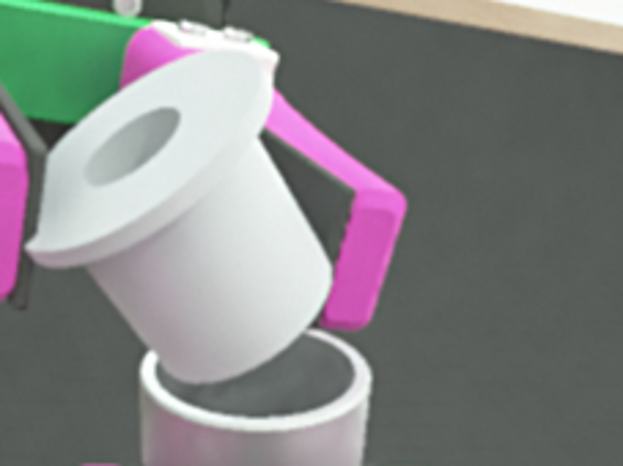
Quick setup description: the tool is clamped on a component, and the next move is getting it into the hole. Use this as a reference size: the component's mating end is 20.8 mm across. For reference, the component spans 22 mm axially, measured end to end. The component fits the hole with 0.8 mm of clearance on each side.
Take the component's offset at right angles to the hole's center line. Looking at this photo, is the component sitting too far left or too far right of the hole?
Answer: It's sitting too far left.
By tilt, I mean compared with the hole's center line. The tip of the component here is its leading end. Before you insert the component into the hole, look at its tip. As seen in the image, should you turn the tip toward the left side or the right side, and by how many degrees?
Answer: The left side, 30 degrees
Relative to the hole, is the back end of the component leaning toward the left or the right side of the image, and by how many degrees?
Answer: Toward the left side, 30 degrees
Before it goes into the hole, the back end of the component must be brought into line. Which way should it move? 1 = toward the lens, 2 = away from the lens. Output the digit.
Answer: 2
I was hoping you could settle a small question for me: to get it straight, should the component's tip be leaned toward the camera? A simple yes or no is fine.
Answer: Yes
